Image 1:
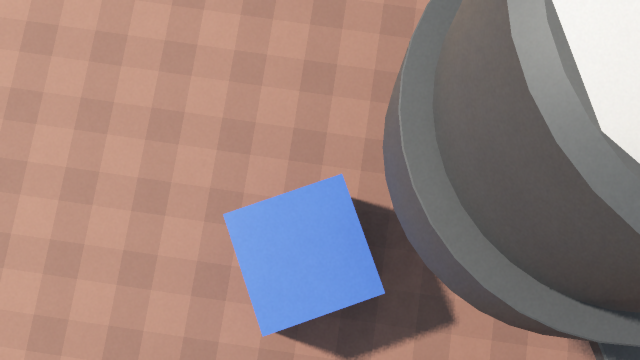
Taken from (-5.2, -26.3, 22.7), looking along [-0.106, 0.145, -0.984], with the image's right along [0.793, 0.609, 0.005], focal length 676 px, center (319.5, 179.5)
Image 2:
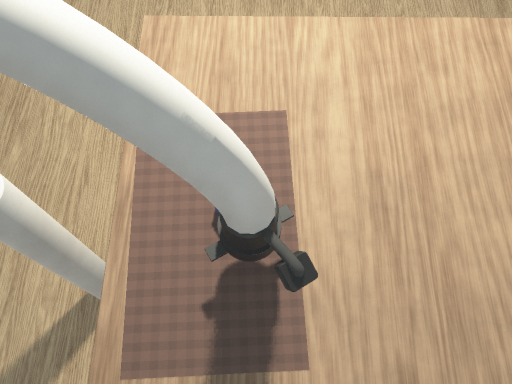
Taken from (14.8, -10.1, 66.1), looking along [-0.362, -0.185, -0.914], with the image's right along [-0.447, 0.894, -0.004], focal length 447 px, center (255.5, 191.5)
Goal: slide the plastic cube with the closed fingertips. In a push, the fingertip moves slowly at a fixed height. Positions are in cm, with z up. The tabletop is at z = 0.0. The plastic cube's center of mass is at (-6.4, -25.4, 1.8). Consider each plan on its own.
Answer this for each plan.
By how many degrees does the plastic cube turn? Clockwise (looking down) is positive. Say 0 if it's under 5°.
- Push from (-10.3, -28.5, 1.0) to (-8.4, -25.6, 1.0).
14
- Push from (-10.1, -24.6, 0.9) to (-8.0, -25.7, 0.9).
-9
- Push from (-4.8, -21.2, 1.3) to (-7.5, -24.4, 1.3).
-27
